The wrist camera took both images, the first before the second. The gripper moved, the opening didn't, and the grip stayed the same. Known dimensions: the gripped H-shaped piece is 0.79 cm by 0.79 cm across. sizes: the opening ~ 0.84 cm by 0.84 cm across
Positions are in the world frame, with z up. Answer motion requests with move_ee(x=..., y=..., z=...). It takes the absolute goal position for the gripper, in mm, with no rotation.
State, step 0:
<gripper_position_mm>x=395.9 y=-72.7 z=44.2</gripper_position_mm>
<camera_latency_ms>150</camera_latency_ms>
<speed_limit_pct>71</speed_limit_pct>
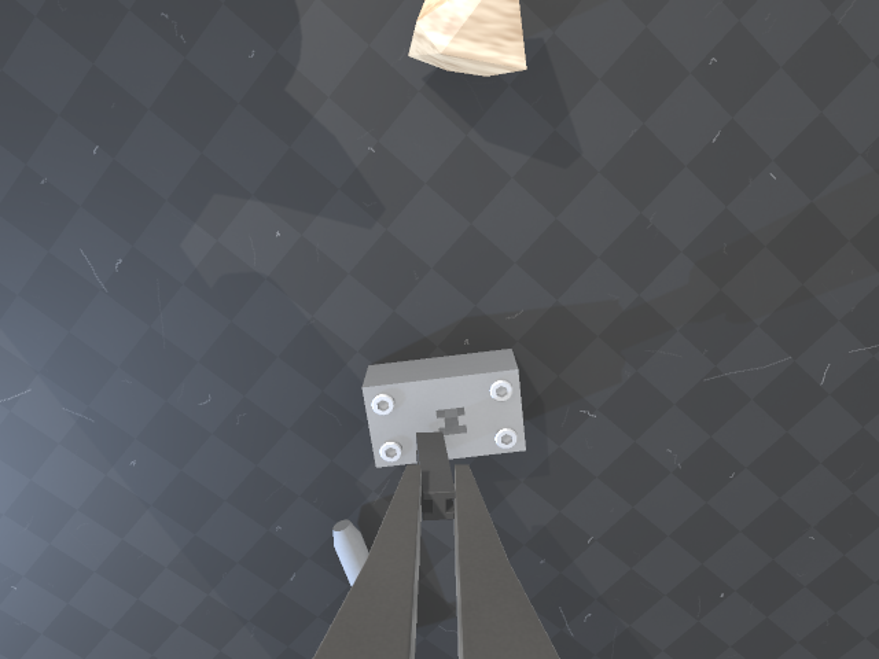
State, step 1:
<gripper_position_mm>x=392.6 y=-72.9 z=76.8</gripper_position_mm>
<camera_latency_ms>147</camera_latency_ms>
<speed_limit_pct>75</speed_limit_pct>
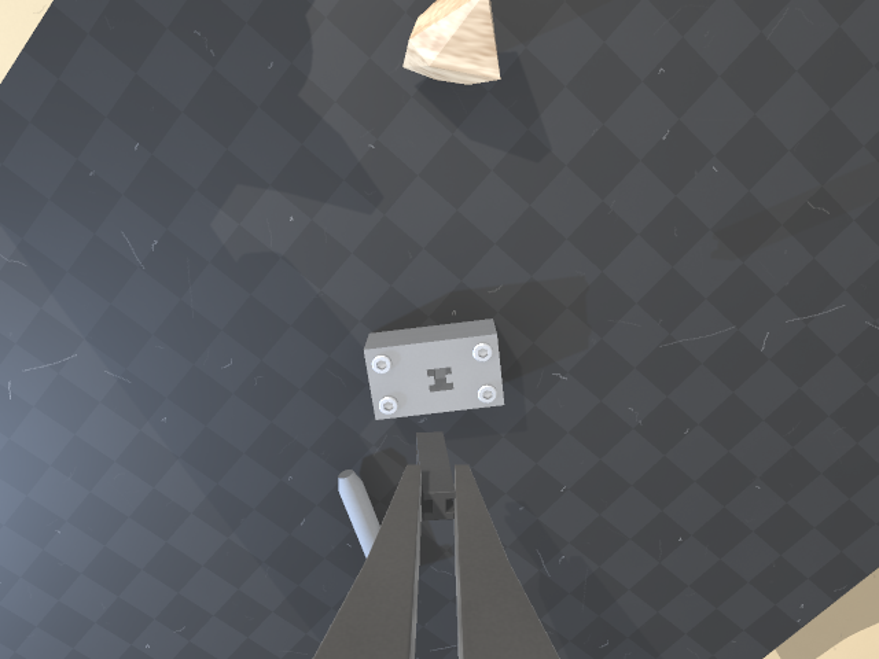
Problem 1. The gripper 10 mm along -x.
move_ee(x=382.6, y=-72.9, z=76.8)
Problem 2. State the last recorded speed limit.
75%
